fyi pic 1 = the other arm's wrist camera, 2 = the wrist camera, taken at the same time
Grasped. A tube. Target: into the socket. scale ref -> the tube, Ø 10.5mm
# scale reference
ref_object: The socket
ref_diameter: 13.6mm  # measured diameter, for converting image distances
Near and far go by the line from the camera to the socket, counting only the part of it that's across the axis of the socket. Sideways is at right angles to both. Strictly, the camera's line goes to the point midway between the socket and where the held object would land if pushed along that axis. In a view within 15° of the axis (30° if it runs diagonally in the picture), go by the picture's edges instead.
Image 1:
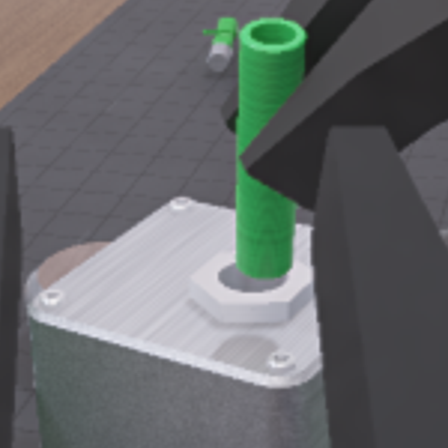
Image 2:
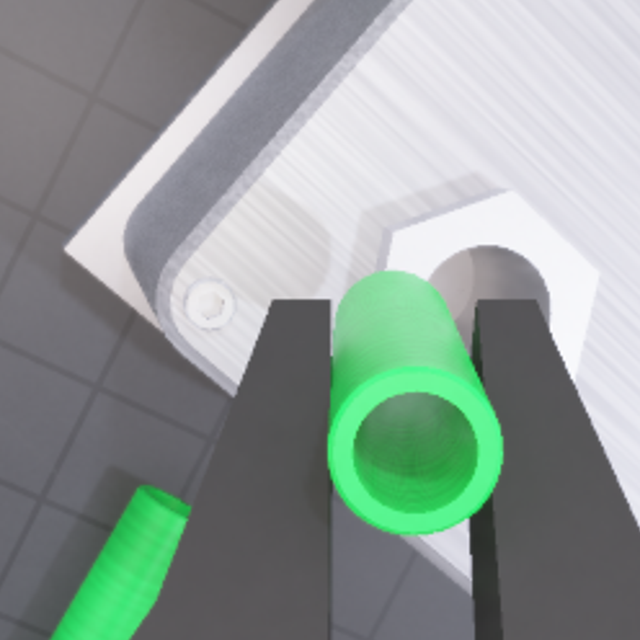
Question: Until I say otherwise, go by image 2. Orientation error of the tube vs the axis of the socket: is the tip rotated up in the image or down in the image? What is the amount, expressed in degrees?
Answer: 6° up
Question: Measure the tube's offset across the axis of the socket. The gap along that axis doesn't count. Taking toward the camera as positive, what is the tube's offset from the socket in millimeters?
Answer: 9.8 mm
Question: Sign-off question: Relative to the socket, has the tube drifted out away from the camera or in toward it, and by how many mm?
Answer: In toward the camera, 9.8 mm
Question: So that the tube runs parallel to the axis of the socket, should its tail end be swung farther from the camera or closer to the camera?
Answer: Farther
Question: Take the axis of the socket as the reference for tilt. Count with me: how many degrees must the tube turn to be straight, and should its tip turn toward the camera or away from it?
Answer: 10 degrees, toward the camera.
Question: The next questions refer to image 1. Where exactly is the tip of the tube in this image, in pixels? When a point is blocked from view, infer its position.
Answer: [264, 261]
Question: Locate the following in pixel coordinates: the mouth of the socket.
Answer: [253, 275]
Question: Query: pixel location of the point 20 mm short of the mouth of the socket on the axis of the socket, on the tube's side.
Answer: [251, 179]
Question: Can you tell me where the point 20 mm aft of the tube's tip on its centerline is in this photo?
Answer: [267, 169]
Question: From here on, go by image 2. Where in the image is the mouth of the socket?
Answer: [484, 314]
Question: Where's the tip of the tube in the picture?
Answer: [392, 328]
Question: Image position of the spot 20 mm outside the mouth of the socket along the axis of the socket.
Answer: [553, 351]
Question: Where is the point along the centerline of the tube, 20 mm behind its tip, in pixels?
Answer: [400, 370]
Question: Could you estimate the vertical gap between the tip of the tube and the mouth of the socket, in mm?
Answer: 8.8
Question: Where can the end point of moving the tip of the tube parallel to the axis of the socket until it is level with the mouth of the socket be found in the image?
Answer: [371, 313]
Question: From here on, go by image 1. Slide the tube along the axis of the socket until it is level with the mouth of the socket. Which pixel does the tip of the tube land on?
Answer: [264, 303]
